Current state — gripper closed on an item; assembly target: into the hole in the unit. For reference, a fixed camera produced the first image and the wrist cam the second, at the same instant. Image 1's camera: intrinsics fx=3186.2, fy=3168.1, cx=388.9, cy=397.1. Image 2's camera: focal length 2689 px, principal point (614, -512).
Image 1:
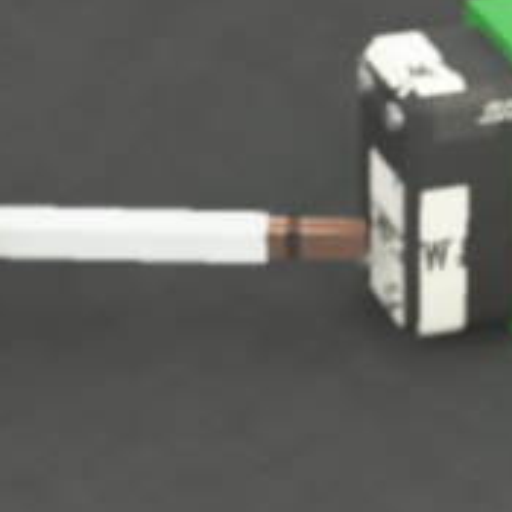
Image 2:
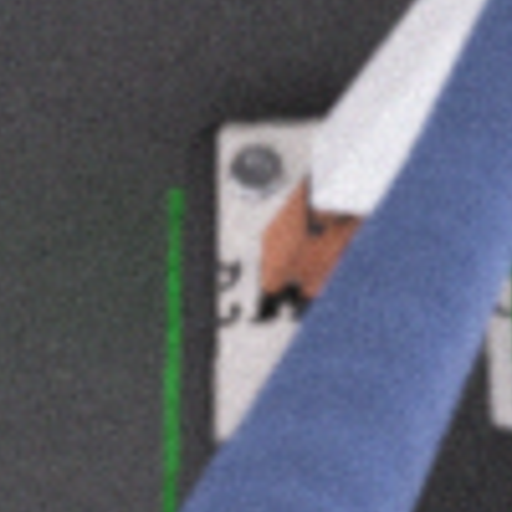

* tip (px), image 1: (365, 239)
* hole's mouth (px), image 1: (390, 236)
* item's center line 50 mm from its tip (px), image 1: (17, 232)
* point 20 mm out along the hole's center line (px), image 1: (257, 256)
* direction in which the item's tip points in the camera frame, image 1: [1.00, 0.02, -0.03]
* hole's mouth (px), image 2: (291, 287)
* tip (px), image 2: (289, 265)
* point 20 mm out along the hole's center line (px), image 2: (278, 161)
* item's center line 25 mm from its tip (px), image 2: (419, 104)
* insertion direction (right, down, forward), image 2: [-0.05, 0.63, 0.77]
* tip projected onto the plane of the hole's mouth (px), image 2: (291, 288)
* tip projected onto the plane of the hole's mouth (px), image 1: (390, 236)

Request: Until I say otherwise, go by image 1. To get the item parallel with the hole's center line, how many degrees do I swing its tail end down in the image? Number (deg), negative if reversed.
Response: 10

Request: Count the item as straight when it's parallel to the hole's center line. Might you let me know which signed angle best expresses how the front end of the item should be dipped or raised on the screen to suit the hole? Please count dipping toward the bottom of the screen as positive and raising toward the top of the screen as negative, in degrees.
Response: -10°

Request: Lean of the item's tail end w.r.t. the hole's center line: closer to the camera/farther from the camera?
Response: farther

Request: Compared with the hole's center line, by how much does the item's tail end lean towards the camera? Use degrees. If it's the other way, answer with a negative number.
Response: -19
